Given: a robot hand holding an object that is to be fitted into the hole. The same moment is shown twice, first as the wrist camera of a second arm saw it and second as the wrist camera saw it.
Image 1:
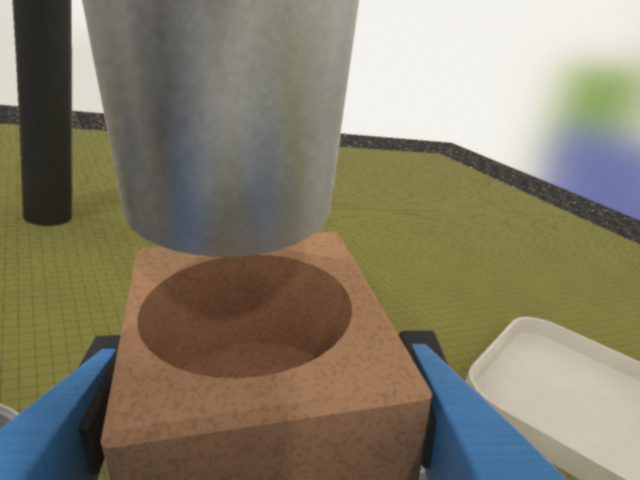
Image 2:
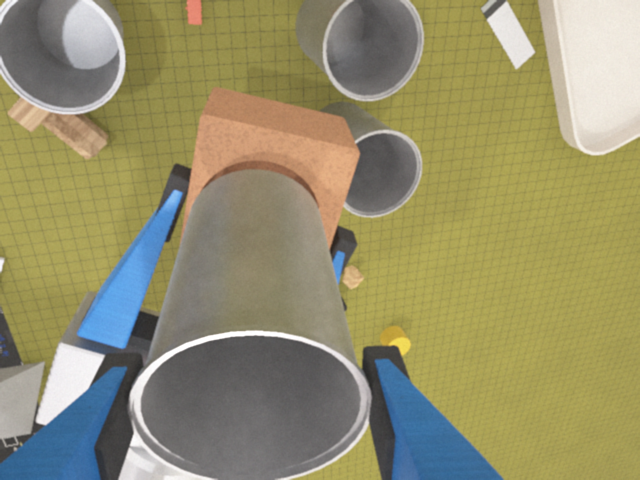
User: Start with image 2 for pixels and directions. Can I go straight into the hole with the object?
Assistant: Not yet. Tilt the object's back end 6 degrees towards the camera, pivoting on its tip. Move the object 9.0 mm away from the camera. Then push it straight in.
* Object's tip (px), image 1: (229, 199)
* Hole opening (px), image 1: (246, 305)
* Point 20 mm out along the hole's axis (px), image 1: (242, 233)
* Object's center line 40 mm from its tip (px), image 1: (225, 24)
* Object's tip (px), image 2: (255, 228)
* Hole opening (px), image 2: (257, 219)
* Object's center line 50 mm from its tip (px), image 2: (254, 324)
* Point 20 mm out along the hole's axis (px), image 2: (256, 243)
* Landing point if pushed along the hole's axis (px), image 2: (257, 200)
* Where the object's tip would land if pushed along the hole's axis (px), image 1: (235, 287)
